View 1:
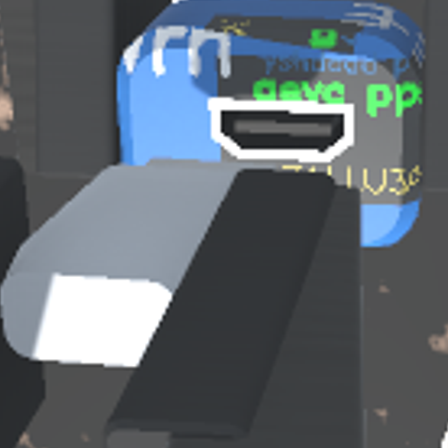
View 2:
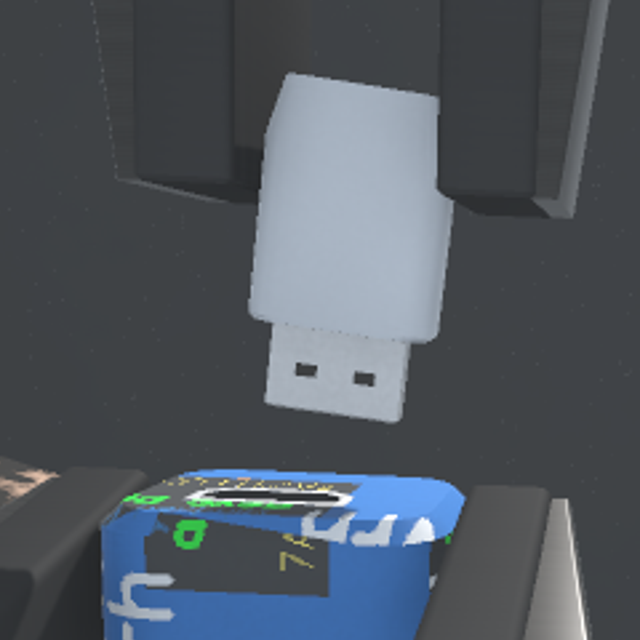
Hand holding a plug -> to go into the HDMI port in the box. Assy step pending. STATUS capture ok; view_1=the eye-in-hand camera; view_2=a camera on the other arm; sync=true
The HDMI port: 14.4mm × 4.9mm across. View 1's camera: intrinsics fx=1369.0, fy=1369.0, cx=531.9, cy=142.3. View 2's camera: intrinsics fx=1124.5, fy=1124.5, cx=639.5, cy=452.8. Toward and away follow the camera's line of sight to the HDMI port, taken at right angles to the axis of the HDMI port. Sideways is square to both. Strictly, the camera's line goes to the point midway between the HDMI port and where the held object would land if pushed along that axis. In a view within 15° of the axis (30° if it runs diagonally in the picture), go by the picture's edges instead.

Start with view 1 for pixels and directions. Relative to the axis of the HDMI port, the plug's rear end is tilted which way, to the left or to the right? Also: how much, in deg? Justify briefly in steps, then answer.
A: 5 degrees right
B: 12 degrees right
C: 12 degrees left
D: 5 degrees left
Tip at (215, 178)
30 mm back along its center line: (108, 300)
If it were straight, that would be at (142, 303)
The difference has a component of 31.6 px to the left
At about 11.23 px/mm, that's 31.6 / 11.23 = 2.8 mm
Its rear end leans asin(2.8 / 30) = 5° that way, so its tip points to the right
Final answer: D
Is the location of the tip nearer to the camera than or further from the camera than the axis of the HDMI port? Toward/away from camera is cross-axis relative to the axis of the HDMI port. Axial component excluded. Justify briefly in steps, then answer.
View 1: tip at (215, 178), HDMI port at (282, 130)
View 2: tip at (336, 411), HDMI port at (274, 496)
Let g be the gap along the axis, d the offset away from view 1's camera, and s the offset to the right in view 1
s ≈ -4.0 mm
In view 1 it looks 8.1 mm out along the axis: 0.39 g + 0.92 d + 0.03 s = 8.1
In view 2 it looks 9.1 mm out along the axis: 0.98 g + 0.14 d + 0.14 s = 9.1
Solving: g = 9.1 mm, d = 5.1 mm
Final answer: Further
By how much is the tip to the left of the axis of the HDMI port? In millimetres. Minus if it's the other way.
4.0
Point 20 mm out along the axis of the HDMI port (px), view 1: (248, 197)
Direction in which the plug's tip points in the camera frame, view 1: [0.11, -0.35, 0.93]
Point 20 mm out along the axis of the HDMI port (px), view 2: (273, 308)
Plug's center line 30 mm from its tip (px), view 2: (367, 129)
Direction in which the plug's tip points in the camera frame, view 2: [-0.15, 0.98, 0.16]
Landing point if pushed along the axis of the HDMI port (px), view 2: (335, 493)
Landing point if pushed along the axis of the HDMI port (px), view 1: (232, 149)
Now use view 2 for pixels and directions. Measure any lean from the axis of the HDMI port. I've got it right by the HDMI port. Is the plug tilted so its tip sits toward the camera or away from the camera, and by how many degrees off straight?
Tip away from the camera, 2°
